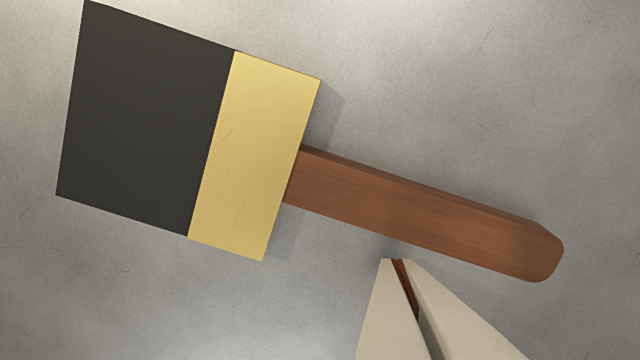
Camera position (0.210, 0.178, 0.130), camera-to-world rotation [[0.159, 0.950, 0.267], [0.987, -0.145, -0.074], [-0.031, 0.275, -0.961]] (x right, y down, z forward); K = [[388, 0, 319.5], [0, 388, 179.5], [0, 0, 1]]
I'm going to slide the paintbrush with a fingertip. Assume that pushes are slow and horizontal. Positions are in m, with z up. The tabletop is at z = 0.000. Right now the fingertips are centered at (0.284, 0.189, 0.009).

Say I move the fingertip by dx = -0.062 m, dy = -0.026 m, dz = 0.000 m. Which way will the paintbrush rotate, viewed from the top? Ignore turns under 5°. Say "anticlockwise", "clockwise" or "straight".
anticlockwise
